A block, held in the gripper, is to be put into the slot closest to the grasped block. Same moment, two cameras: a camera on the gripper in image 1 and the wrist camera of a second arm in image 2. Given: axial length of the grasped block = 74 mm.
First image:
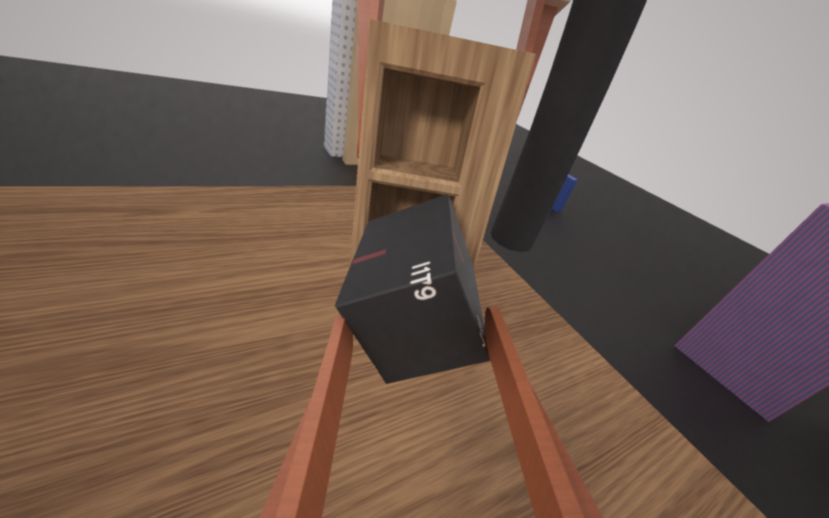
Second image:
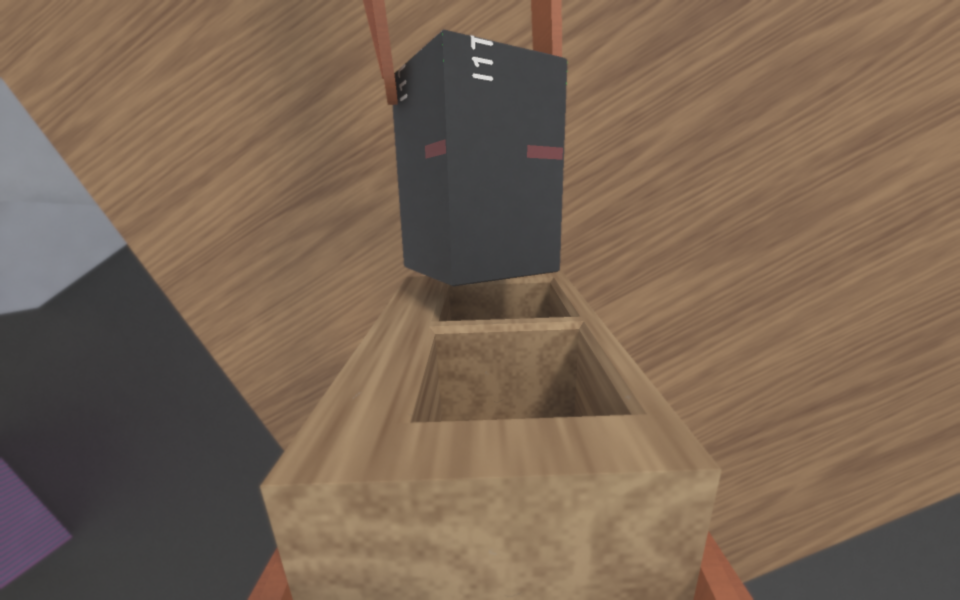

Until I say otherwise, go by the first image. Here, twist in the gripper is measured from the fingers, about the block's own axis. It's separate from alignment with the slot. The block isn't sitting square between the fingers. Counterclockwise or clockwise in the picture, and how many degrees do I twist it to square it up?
Clockwise, 19°

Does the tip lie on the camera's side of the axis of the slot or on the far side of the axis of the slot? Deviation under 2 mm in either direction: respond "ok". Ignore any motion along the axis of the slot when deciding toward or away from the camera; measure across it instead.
far side

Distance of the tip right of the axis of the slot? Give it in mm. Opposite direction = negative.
9.1

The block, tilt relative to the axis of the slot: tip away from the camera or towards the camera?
towards

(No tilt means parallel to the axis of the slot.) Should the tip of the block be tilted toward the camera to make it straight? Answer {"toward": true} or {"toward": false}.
{"toward": false}

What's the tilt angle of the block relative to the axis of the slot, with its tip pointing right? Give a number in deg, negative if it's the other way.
1

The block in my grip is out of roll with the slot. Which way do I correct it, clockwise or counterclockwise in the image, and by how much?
Clockwise, by 31°.

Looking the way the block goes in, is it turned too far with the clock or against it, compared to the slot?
Against it
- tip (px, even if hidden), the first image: (422, 243)
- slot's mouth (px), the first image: (407, 229)
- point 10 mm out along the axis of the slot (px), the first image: (406, 236)
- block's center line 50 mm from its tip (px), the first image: (418, 297)
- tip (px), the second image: (478, 269)
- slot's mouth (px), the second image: (501, 295)
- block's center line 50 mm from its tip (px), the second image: (475, 137)
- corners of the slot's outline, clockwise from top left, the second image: (448, 281), (550, 278), (573, 314), (437, 319)
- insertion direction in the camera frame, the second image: [0.03, 0.94, 0.33]
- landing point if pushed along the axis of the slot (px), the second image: (479, 294)
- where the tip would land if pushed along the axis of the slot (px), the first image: (422, 235)

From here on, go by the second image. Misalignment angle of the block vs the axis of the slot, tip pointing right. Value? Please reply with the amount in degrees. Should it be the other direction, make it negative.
-1
